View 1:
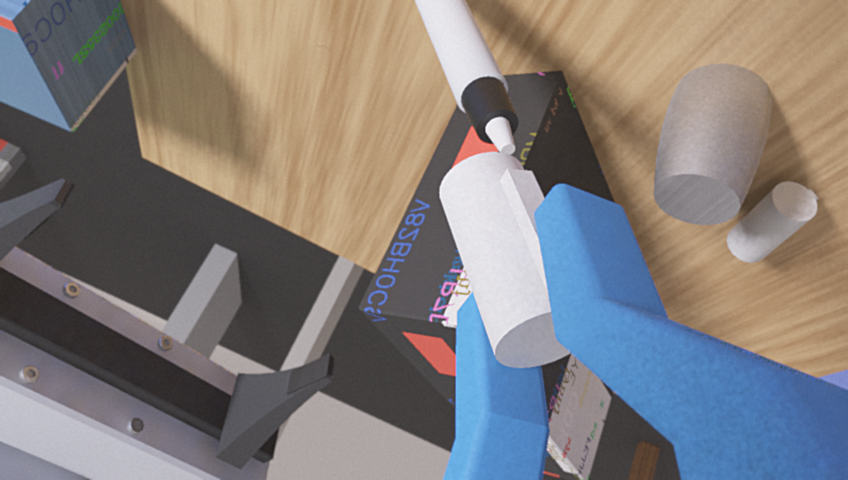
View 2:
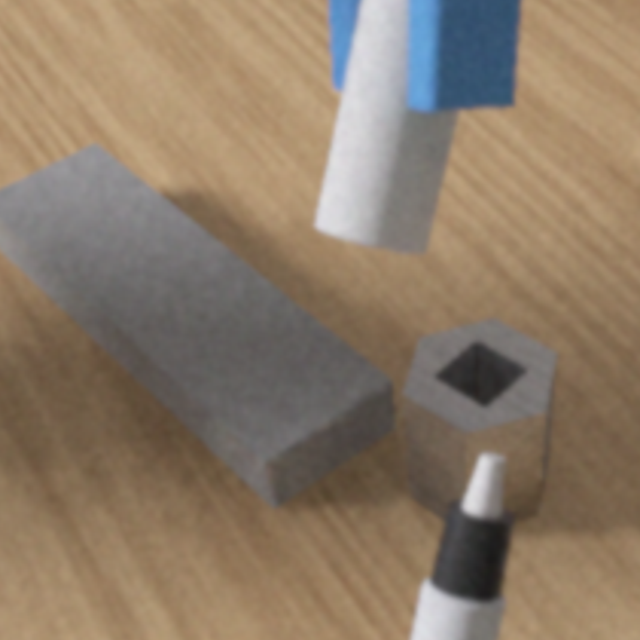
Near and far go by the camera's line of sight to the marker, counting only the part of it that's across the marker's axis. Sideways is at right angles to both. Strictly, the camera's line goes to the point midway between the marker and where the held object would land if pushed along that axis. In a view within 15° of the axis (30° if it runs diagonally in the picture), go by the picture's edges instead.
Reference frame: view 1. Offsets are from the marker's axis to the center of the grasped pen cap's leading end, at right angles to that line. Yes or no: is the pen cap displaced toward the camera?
Yes
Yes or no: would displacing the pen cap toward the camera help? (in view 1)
No
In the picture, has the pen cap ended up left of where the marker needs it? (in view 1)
Yes
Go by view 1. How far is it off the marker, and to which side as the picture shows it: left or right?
6.6 mm to the left
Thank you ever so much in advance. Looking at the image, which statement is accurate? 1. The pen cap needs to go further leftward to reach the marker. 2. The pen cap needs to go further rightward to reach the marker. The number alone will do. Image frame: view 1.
2
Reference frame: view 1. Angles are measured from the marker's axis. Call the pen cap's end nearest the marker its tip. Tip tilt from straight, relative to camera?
3° toward the camera.
